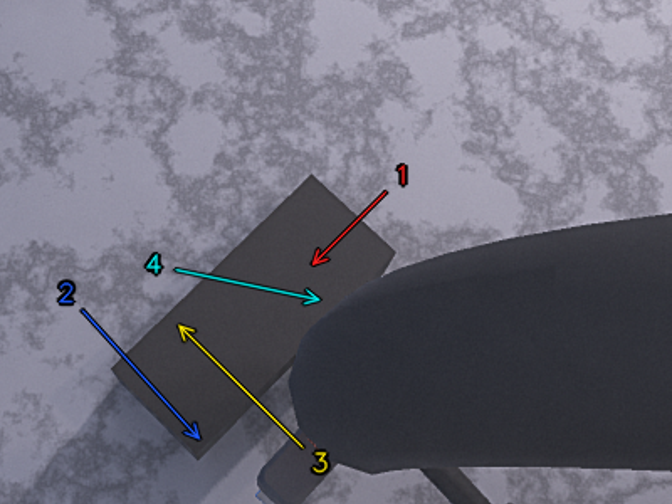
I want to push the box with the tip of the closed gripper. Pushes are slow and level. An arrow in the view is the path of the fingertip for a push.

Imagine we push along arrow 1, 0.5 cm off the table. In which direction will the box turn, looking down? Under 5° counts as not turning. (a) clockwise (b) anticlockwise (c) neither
c
